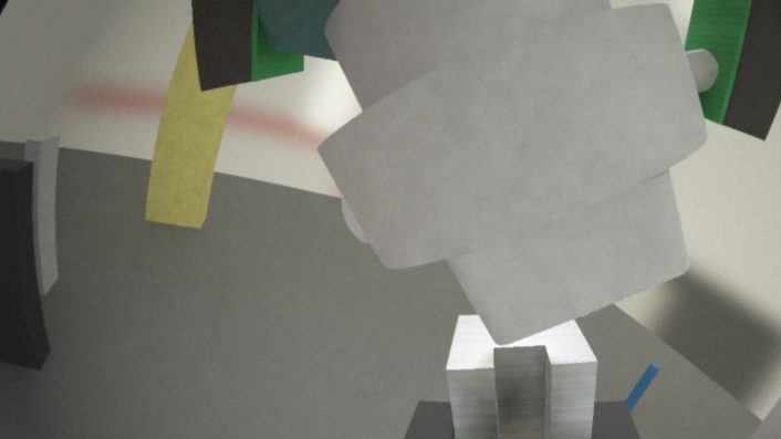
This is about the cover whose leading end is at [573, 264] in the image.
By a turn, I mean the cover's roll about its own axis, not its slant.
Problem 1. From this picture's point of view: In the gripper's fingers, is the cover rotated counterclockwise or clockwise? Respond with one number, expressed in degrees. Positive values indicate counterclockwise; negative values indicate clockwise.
-2

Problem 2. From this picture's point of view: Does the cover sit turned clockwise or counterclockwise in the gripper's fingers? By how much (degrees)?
Clockwise, 2°

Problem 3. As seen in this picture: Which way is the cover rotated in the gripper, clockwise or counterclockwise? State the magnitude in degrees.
Clockwise, 2°
